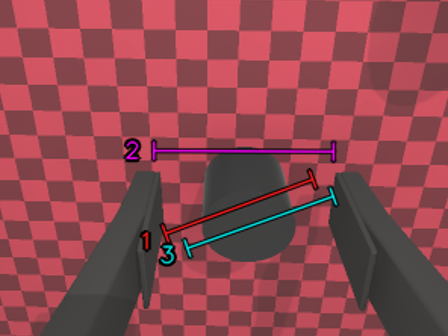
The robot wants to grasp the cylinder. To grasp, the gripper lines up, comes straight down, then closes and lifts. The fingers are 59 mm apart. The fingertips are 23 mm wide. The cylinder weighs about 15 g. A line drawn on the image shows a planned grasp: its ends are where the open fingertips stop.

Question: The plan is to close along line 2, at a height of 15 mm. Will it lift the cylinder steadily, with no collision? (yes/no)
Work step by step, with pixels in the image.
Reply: Open fingertips: (153, 150) and (333, 151)
Way in: clear.
The fingers overlap it by 8 mm from their tips.
They only catch its edge, so the first finger pushes it aside.
Answer: no
